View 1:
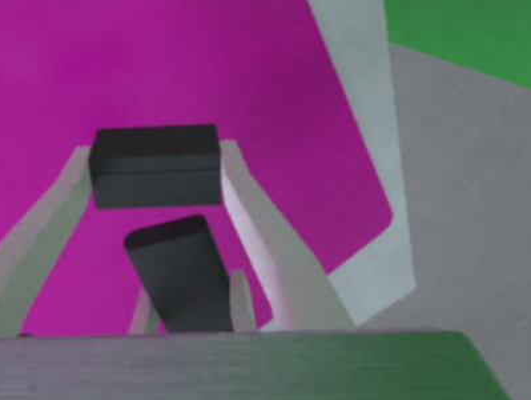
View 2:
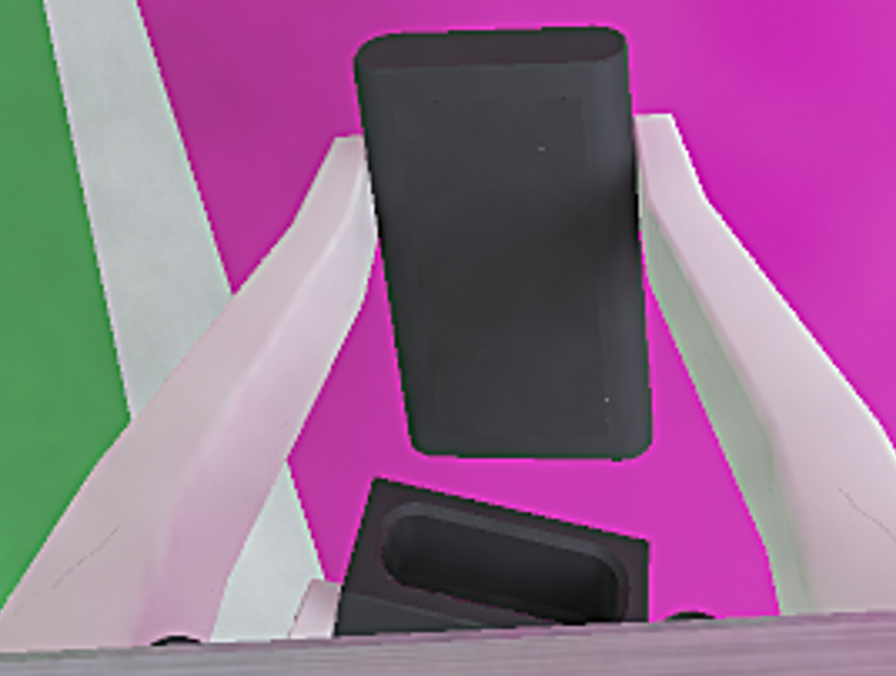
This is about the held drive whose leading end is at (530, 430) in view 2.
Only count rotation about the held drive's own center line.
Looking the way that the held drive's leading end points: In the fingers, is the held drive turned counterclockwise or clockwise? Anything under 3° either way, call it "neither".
clockwise
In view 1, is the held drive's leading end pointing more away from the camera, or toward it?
toward
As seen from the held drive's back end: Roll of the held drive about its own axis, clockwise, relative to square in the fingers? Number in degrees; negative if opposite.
6
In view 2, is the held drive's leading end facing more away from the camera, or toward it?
away
